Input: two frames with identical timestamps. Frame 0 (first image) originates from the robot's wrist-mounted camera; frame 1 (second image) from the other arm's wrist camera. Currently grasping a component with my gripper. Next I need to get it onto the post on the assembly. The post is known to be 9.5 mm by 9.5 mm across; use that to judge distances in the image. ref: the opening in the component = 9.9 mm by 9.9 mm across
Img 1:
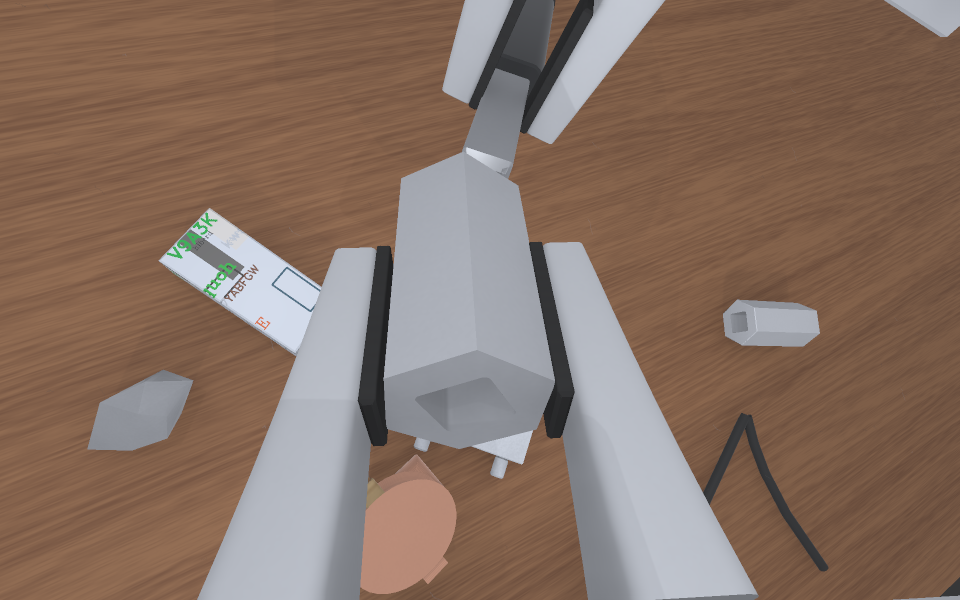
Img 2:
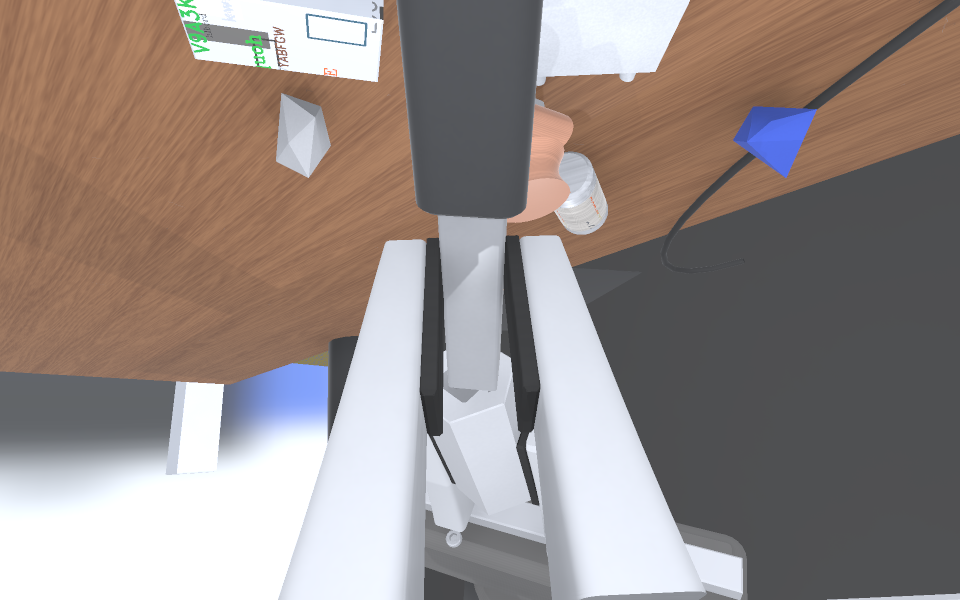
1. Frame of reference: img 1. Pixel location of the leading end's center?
[457, 208]
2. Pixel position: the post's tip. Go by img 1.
[480, 181]
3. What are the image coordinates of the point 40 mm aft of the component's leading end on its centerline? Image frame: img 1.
[466, 402]
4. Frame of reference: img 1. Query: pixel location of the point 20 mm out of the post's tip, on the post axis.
[461, 249]
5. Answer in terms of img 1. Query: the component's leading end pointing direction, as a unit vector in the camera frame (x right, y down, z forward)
[-0.05, -0.74, 0.67]
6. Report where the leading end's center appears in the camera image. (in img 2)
[465, 377]
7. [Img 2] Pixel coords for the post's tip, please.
[474, 375]
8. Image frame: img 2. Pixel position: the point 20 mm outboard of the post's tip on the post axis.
[475, 429]
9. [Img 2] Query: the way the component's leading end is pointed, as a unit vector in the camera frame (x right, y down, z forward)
[-0.21, -0.73, -0.65]
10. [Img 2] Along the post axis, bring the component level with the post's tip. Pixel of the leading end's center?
[464, 361]
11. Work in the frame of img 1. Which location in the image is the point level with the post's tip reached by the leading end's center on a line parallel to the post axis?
[462, 192]
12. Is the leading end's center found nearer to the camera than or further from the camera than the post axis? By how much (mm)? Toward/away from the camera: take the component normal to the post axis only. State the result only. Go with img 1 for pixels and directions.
further, 3.4 mm
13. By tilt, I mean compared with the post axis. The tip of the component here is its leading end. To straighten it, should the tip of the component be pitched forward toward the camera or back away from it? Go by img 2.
The tip should be pitched forward toward the camera.
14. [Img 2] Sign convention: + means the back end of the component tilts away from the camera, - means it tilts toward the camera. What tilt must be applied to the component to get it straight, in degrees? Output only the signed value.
+2
